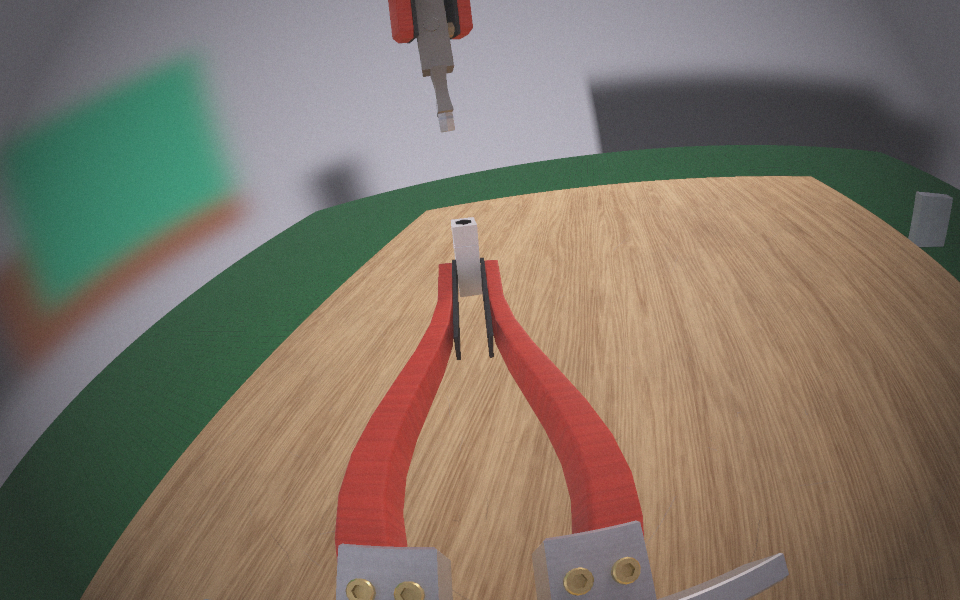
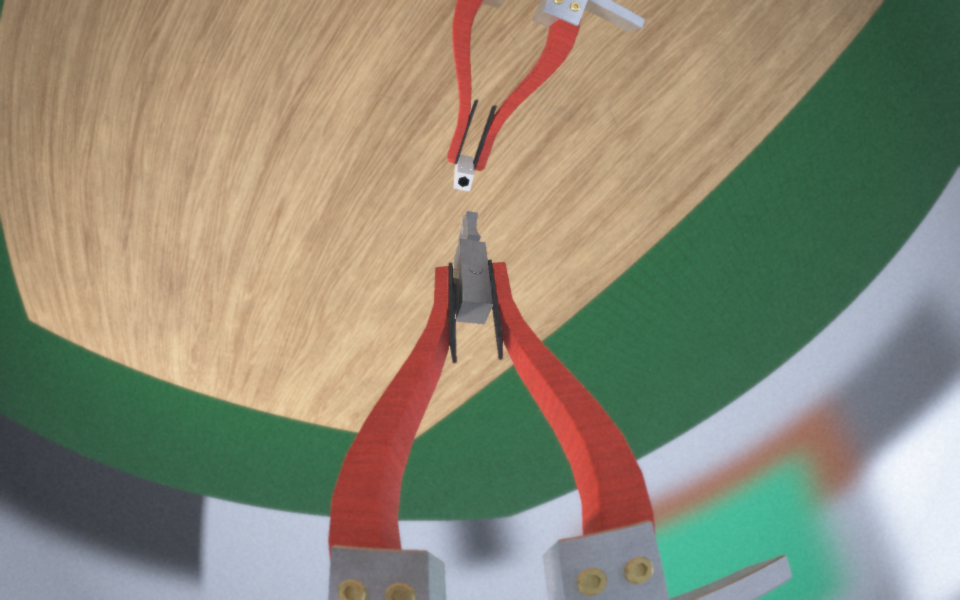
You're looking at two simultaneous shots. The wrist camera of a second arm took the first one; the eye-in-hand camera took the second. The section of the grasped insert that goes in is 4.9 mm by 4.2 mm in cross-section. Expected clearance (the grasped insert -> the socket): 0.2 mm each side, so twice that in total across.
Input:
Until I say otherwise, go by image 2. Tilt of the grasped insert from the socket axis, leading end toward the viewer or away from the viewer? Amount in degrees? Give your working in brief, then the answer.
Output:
If it were straight, the grasped insert would be seen about 30° from end-on
It's seen about 37° from end-on
Its tail end leans 37 - 30 = 7° away from the viewer, so its leading end points toward the viewer
Answer: toward, 7°

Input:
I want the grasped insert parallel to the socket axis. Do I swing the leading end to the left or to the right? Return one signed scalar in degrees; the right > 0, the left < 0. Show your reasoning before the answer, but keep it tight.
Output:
Leading end at (467, 218)
30 mm back along its center line: (471, 274)
If it were straight, that would be at (468, 266)
The difference has a component of 3.2 px to the right
At about 3.16 px/mm, that's 3.2 / 3.16 = 1.0 mm
Its tail end leans asin(1.0 / 30) = 2° that way, so its leading end points to the left
Answer: +2

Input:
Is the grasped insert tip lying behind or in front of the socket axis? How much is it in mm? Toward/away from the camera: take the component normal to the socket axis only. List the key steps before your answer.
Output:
Image 2: leading end at (467, 218), socket at (463, 181)
Image 1: leading end at (447, 131), socket at (463, 222)
Let g be the gap along the axis, d the offset away from image 2's camera, and s the offset to the right in image 2
s ≈ 1.2 mm
In image 2 it looks 14.0 mm out along the axis: 0.41 g + 0.91 d - 0.01 s = 14.0
In image 1 it looks 27.4 mm out along the axis: 0.95 g + 0.29 d - 0.09 s = 27.4
Solving: g = 28.1 mm, d = 2.7 mm
Answer: behind, 2.7 mm
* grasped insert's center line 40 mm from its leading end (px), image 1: (427, 8)
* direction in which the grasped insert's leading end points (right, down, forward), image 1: [0.15, 0.90, 0.40]
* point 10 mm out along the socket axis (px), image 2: (463, 191)
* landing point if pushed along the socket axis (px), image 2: (466, 187)
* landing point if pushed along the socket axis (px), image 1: (456, 220)
